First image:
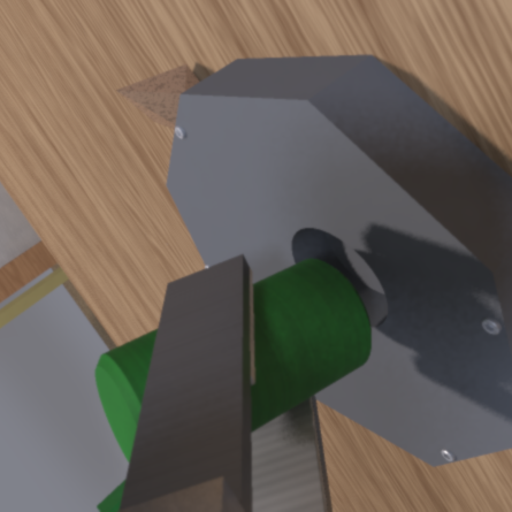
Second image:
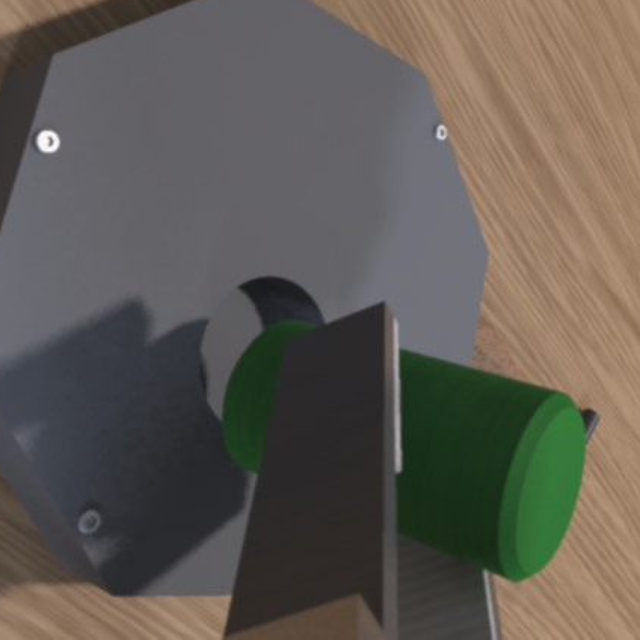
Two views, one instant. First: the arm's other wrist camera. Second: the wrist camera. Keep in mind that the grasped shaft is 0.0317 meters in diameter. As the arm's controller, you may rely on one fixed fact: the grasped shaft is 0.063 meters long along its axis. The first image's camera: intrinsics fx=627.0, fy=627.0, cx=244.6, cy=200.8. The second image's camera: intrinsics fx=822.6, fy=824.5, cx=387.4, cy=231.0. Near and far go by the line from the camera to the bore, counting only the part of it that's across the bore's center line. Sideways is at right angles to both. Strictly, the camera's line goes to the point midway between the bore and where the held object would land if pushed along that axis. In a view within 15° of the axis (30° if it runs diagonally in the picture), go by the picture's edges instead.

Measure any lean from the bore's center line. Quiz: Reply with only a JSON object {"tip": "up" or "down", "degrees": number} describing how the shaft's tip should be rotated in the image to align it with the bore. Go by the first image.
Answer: {"tip": "up", "degrees": 13}

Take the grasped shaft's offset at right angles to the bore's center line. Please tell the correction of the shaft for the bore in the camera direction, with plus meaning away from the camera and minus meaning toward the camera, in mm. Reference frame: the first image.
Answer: +8 mm

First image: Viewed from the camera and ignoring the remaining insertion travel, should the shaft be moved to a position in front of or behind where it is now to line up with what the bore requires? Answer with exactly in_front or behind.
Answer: behind
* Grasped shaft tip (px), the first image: [335, 310]
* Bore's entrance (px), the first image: [337, 278]
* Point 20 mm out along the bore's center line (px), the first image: [290, 321]
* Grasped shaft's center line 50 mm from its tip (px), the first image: [173, 396]
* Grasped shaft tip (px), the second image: [271, 392]
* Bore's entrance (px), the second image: [268, 355]
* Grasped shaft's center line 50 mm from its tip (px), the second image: [483, 465]
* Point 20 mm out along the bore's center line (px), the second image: [326, 363]
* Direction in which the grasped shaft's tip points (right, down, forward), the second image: [-0.82, -0.14, 0.55]
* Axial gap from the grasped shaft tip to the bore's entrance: 12 mm
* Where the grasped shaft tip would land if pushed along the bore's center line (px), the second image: [238, 387]
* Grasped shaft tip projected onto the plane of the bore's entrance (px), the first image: [362, 284]

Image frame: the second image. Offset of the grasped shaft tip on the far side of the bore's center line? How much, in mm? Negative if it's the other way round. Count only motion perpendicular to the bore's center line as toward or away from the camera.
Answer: -7

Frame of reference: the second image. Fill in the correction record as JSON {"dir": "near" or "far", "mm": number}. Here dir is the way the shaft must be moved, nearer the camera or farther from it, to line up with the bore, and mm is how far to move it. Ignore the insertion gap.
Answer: {"dir": "far", "mm": 7}

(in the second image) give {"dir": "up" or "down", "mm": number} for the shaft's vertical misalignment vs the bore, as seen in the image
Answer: {"dir": "down", "mm": 8}

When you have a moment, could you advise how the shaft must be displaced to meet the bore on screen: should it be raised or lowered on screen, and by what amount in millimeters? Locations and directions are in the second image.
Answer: Raised, 8 mm

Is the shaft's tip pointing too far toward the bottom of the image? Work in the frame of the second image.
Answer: No
